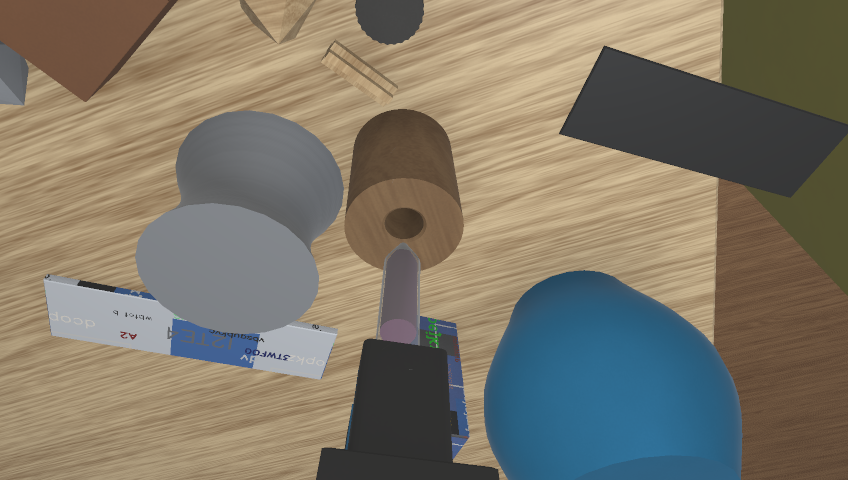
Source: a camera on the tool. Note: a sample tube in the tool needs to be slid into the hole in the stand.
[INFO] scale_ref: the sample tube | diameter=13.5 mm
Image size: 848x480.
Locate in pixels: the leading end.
[403, 246]
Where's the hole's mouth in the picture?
[404, 225]
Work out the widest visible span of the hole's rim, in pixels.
39
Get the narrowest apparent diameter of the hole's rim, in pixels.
31
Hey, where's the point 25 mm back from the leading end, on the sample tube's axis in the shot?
[400, 285]
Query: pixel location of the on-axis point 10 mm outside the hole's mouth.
[404, 241]
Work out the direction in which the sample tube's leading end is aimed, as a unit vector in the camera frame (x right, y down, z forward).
[0.00, -0.54, 0.84]
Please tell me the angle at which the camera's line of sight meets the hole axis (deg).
37.5
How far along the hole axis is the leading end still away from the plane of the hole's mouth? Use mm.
7.7 mm
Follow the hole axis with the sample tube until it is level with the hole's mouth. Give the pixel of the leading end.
[403, 234]
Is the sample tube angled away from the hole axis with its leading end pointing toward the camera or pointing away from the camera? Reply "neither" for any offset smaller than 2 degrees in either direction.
Away
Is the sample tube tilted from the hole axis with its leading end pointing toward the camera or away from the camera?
Away
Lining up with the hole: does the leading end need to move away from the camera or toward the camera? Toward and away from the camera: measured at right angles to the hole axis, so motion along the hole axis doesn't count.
Toward
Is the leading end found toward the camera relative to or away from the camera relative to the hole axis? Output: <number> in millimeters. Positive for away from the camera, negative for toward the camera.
+4.3
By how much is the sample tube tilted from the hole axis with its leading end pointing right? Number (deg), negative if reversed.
+2.5
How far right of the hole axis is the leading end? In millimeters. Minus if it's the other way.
-0.5
